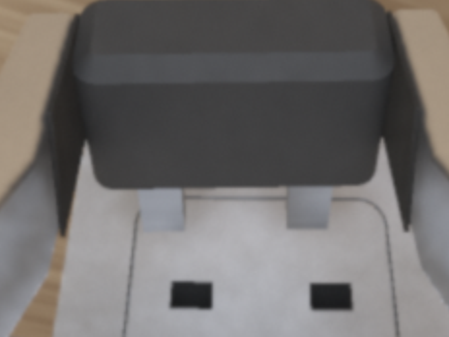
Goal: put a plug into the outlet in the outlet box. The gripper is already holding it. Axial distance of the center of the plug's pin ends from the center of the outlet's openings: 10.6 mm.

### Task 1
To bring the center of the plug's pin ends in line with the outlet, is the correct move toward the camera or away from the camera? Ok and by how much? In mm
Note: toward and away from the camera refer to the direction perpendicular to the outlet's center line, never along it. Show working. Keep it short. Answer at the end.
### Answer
Leading end at (235, 220), outlet at (261, 295)
Gap along the axis ≈ 10.6 mm
Pushed straight in, it lands at (236, 252)
Its miss has a component of 42.7 px away from the camera
Scale that way ≈ 6.12 px/mm
Offset = 42.7 / 6.12 = 7.0 mm
Answer: 7.0 mm toward
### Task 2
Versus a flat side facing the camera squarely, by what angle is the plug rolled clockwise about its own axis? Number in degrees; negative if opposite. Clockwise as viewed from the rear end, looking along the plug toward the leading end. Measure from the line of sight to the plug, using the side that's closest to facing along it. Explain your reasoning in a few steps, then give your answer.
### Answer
Across its leading end, its midline runs from (144, 221) to (326, 218)
Square to the camera, that would run from (144, 221) to (326, 218)
So it's rolled about 0°
Answer: 0
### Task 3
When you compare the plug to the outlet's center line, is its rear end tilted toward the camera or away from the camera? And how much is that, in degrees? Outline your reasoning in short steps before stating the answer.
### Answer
Leading end at (235, 220)
30 mm back along its center line: (234, 106)
If it were straight, that would be at (235, 107)
The difference has a component of 1.5 px away from the camera
At about 6.32 px/mm, that's 1.5 / 6.32 = 0.2 mm
Its rear end leans asin(0.2 / 30) = 0° that way
Answer: 0°
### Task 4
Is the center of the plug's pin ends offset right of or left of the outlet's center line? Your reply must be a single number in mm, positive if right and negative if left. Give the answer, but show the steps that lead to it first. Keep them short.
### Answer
Leading end at (235, 220), outlet at (261, 295)
Gap along the axis ≈ 10.6 mm
Pushed straight in, it lands at (236, 252)
Its miss has a component of 25.8 px left
Scale that way ≈ 6.23 px/mm
Offset = 25.8 / 6.23 = 4.1 mm
Answer: -4.1
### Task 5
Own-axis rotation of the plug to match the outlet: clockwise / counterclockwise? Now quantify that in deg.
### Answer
1° clockwise
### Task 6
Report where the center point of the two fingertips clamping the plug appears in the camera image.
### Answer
(234, 69)
